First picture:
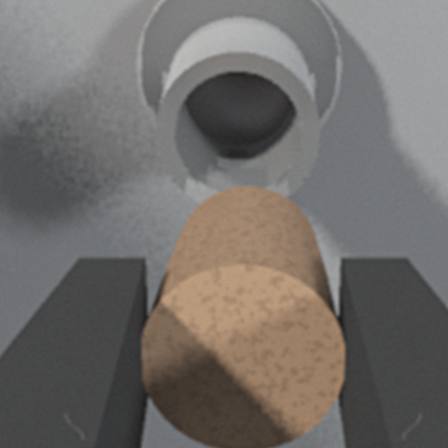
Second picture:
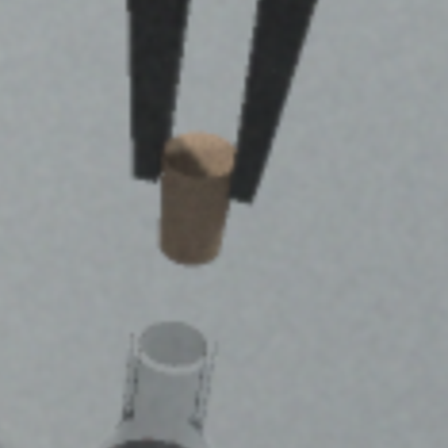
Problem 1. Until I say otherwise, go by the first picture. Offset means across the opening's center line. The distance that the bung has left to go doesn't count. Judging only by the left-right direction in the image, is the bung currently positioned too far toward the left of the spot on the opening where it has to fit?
No
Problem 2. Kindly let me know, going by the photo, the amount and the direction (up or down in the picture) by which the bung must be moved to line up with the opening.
Up, 5 mm
